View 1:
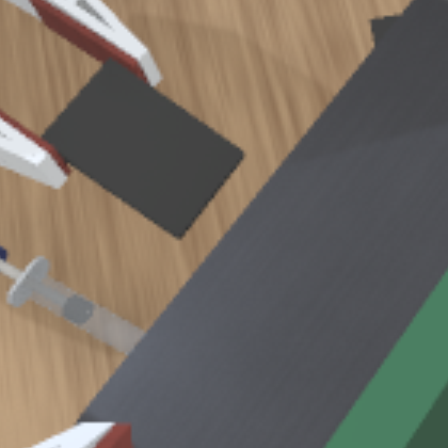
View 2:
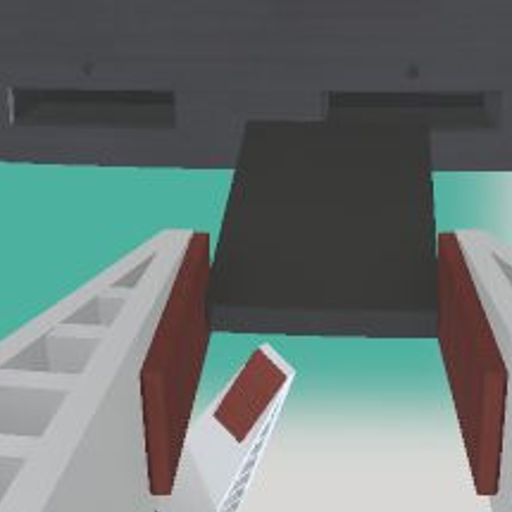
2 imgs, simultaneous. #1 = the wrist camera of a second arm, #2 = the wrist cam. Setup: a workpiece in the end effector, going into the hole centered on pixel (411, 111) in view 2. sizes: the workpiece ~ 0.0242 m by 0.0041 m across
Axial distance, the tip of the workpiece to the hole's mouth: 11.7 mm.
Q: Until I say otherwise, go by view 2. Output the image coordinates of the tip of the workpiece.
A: (337, 133)
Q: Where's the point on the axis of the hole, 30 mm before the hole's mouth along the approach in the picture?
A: (425, 167)
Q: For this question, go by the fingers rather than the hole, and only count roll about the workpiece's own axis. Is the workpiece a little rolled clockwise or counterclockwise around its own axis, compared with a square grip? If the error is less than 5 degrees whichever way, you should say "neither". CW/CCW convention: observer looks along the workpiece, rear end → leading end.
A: neither
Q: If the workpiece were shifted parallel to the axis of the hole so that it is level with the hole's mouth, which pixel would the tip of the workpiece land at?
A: (339, 114)
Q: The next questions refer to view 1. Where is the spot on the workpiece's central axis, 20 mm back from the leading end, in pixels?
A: (138, 144)
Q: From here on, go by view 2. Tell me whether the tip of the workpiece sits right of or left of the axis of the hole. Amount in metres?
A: 0.0105 m left
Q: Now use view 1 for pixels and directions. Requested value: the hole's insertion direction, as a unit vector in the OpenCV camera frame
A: [0.83, 0.49, -0.25]
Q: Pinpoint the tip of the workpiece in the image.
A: (213, 196)
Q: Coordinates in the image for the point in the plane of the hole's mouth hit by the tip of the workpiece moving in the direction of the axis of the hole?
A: (254, 222)
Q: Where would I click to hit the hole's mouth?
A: (283, 187)
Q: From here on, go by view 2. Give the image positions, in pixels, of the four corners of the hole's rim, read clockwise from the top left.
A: (324, 93), (498, 94), (497, 128), (324, 128)
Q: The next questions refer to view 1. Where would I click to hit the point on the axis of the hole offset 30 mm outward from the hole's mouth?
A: (180, 124)
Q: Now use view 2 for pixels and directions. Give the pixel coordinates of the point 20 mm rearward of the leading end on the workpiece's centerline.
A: (329, 225)
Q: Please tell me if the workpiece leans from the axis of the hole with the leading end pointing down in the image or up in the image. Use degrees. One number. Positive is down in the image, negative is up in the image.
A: -18
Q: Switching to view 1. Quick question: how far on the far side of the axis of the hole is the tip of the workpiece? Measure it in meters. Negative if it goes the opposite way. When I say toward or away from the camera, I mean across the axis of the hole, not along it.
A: -0.0033
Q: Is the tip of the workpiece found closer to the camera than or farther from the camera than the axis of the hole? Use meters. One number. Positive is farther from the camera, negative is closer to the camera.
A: -0.0033
